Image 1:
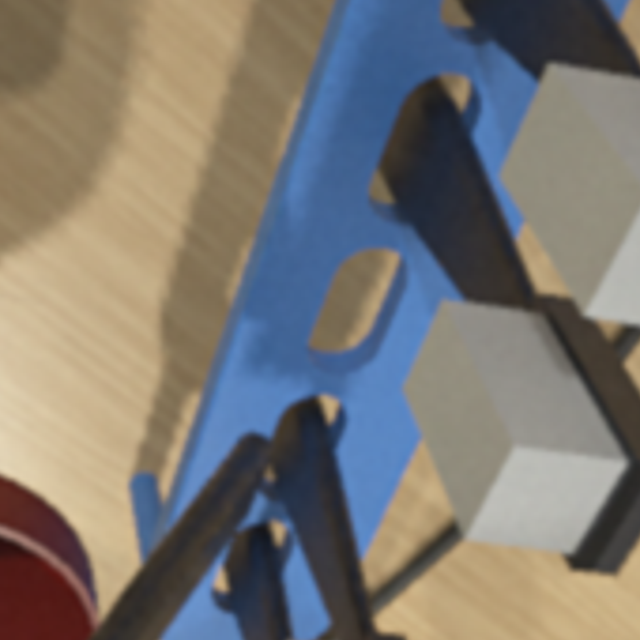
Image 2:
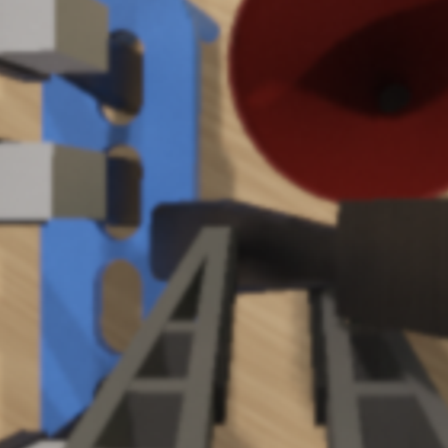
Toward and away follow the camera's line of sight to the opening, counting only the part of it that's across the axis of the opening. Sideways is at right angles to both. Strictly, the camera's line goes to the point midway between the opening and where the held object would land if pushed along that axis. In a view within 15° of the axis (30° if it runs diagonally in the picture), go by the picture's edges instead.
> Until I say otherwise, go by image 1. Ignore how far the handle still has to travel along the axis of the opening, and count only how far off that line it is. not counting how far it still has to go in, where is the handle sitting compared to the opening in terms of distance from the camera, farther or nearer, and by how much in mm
farther, 3.7 mm
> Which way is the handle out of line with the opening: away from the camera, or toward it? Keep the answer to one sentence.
It is out of line away from the camera.
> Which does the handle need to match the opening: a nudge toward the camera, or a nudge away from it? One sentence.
It needs a nudge toward the camera.
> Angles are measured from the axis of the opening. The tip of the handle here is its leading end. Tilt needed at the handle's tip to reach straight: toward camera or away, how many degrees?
Toward, 18°
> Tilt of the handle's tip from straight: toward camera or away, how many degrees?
Away, 18°
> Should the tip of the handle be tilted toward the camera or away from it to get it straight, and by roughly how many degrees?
Toward the camera, 18°
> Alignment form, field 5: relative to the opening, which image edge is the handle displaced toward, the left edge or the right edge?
Left edge
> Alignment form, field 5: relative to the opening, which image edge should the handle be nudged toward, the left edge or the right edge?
Right edge
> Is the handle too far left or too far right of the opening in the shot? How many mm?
Left, 16.0 mm
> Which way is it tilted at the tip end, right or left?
right
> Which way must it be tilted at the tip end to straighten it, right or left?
left
